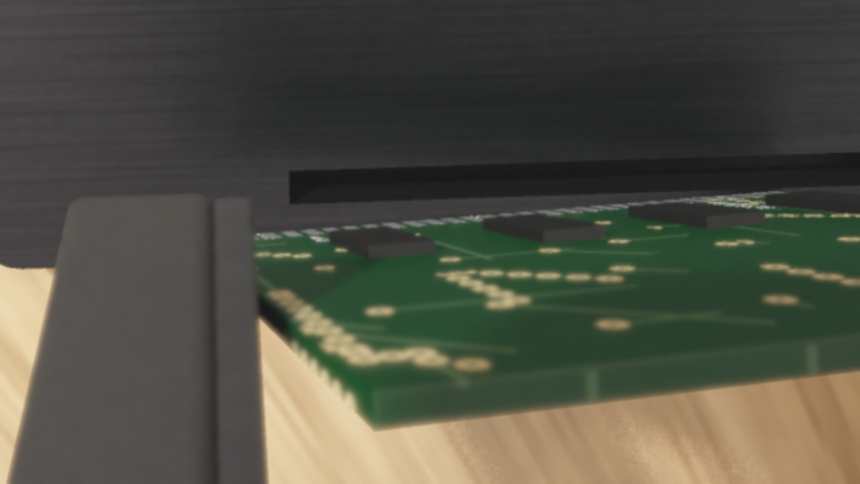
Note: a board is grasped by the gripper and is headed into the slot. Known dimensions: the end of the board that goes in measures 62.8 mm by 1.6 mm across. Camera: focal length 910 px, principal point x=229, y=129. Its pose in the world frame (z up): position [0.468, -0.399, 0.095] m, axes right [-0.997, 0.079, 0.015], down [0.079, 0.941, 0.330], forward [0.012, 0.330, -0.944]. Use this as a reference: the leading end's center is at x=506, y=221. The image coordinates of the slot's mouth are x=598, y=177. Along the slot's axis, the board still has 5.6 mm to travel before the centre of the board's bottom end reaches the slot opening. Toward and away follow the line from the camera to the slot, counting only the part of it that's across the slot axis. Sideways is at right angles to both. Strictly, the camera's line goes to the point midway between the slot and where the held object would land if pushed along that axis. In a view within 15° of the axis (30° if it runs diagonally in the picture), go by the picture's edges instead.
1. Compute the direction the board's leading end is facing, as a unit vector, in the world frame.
[0.18, 0.31, -0.93]

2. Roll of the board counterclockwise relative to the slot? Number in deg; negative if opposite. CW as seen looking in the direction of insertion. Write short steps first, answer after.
Across its leading end, its midline runs from x=506, y=213 to x=507, y=229
Matched to the slot, that would run from x=506, y=213 to x=507, y=229
So it's rolled about 0°
Answer: 0

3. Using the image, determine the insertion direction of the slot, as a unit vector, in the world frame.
[0.00, 0.00, -1.00]

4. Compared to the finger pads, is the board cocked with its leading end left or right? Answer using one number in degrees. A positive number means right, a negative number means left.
-10

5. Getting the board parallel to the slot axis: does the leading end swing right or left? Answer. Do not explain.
right

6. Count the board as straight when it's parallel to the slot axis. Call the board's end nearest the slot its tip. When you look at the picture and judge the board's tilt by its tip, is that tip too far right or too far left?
The tip is too far left.

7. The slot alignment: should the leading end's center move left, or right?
right

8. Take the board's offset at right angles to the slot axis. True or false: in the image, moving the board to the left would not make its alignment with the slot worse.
False

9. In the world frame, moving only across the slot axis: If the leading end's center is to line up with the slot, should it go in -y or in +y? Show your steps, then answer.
Move right ≈ 9.8 mm, along [-0.79, -0.62, 0.00]
Move away from the camera ≈ 5.8 mm, along [-0.62, 0.79, 0.00]
y: 9.8 × -0.62 + 5.8 × 0.79 = -1.5 mm
Answer: -y

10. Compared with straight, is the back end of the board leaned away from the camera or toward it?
Toward the camera

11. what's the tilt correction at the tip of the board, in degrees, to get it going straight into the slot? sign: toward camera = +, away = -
+8°
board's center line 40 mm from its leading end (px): x=841, y=289
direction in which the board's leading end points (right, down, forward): [-0.17, 0.00, 0.98]
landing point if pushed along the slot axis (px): x=490, y=198
